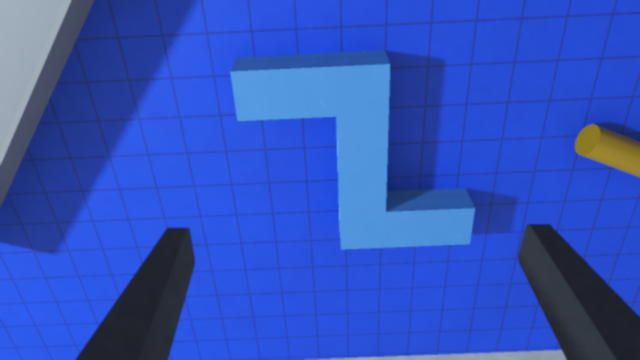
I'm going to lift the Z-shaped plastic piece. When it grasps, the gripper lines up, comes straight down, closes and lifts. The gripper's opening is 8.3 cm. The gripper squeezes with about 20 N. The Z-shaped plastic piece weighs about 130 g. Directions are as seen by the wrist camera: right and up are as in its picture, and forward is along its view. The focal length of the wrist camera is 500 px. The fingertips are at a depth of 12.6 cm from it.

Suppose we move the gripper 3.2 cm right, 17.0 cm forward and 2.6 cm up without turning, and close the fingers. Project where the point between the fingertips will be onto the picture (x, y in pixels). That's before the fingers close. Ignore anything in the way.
[390, 161]

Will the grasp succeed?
Yes

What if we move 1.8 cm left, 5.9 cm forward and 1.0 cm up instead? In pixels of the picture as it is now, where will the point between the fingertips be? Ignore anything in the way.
[297, 196]

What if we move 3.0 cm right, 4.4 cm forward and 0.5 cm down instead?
[436, 241]
